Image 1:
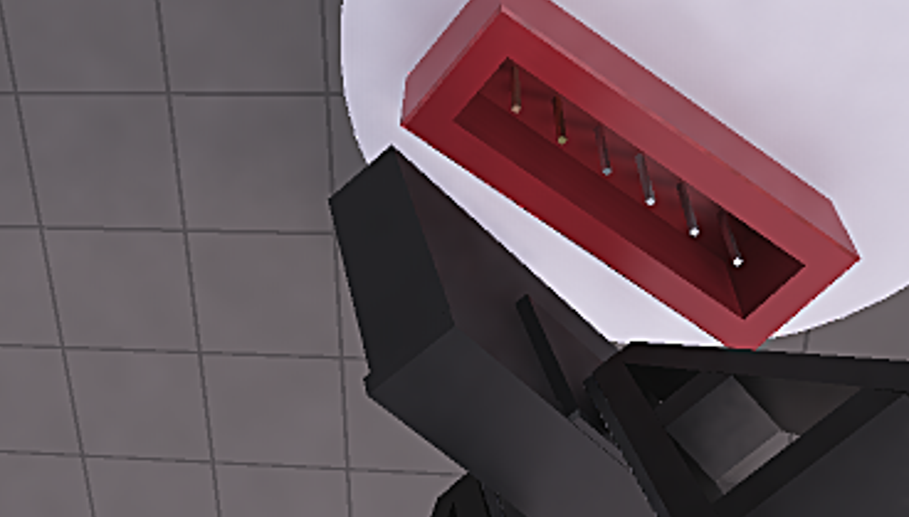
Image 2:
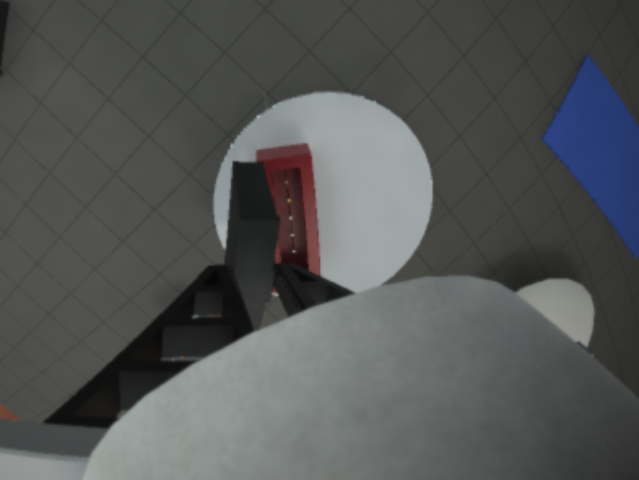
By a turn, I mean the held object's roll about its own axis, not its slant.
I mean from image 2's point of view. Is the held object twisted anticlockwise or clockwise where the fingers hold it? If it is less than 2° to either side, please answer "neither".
Anticlockwise
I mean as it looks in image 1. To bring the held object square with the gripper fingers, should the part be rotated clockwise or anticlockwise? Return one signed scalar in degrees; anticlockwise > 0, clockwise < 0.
-3
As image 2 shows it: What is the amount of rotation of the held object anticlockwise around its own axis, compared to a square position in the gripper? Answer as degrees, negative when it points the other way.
3
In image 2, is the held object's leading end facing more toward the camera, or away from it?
Away
